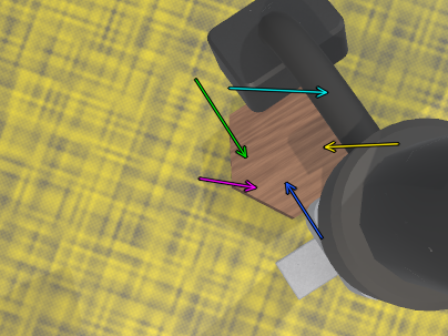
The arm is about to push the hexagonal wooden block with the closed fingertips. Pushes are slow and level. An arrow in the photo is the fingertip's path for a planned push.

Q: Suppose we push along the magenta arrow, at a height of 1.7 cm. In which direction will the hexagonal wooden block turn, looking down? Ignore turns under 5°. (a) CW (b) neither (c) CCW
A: c
